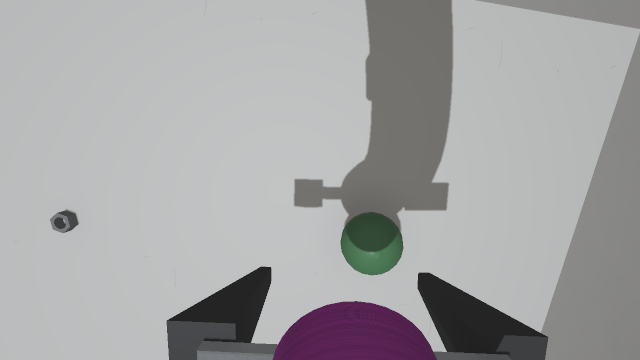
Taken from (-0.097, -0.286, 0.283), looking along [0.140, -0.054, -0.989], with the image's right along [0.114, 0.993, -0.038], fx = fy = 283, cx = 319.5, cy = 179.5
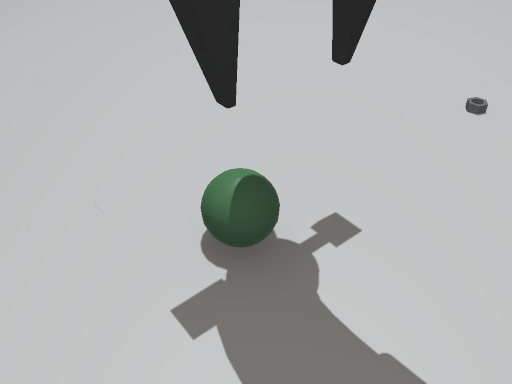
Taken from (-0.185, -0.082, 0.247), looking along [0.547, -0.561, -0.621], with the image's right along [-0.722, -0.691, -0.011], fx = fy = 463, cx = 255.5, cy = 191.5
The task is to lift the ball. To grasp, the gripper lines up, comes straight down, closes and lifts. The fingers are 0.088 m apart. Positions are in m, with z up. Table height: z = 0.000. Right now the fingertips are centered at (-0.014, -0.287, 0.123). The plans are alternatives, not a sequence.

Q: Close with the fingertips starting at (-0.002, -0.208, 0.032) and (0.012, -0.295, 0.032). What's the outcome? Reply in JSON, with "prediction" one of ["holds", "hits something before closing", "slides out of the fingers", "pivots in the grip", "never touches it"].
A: {"prediction": "holds"}

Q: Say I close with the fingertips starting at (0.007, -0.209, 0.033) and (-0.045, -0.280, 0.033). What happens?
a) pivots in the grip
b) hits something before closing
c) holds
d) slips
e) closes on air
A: d

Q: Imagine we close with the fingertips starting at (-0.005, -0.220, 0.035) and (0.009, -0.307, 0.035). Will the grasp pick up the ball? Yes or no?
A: Yes

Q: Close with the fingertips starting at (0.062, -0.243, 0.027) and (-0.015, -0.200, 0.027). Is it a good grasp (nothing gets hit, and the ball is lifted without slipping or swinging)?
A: No.

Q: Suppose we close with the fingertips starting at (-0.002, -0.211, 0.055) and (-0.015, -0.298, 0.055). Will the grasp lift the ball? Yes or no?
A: No

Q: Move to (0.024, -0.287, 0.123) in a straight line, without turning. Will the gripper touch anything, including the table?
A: No
